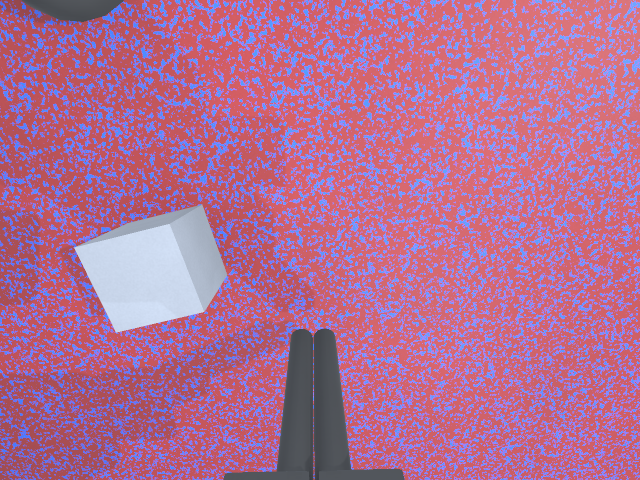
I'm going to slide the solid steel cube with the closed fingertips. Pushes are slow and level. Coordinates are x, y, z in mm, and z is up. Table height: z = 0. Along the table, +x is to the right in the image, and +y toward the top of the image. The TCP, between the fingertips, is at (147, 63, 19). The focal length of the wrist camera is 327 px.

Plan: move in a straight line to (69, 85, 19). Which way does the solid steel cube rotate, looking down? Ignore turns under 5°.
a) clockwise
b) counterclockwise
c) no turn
a

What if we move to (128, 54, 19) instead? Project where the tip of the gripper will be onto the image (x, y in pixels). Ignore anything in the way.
(267, 361)

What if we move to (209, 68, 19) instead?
(463, 327)

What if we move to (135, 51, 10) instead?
(286, 351)

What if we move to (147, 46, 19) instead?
(313, 374)

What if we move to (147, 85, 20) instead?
(312, 292)
